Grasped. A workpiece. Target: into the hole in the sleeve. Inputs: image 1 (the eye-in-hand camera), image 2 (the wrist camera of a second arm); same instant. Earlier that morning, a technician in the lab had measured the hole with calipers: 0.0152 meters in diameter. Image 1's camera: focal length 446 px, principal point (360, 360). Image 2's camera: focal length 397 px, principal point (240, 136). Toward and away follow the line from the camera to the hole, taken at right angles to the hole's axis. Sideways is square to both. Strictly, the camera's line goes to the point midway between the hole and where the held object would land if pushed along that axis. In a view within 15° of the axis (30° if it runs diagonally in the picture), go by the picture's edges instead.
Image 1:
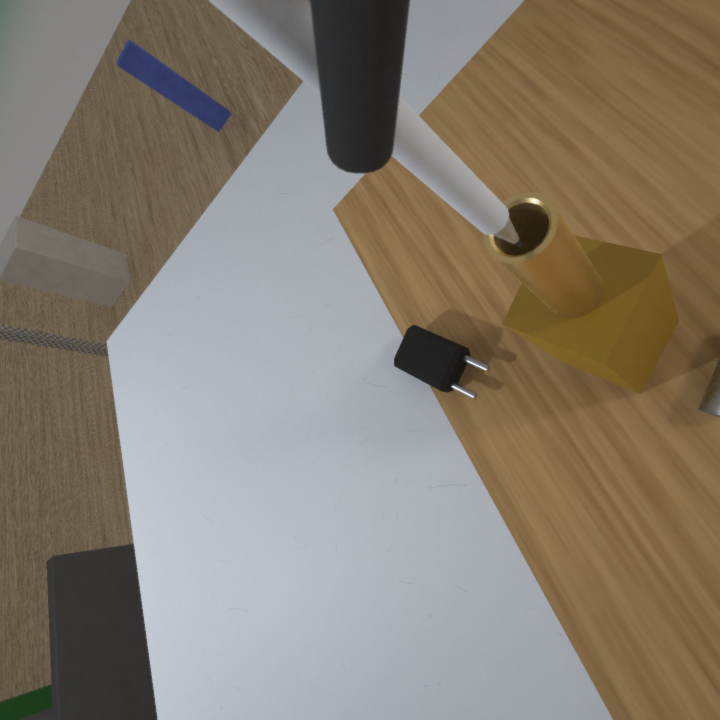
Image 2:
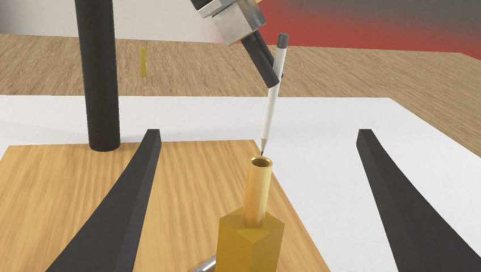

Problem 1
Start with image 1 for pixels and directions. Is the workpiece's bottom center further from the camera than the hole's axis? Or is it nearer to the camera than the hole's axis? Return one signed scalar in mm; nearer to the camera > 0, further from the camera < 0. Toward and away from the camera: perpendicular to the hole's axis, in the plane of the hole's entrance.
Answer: 6.0
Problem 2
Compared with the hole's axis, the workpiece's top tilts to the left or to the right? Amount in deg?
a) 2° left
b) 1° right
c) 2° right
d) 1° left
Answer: a
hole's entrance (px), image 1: (519, 227)
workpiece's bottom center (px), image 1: (520, 245)
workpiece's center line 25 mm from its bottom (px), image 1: (479, 206)
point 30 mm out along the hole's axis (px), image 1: (473, 174)
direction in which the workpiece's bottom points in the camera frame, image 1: [0.64, 0.15, 0.75]
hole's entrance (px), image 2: (260, 161)
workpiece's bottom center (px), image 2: (261, 155)
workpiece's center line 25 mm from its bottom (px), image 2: (266, 129)
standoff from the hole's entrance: 2.6 mm
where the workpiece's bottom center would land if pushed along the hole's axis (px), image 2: (261, 158)
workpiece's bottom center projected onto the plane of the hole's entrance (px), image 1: (524, 248)
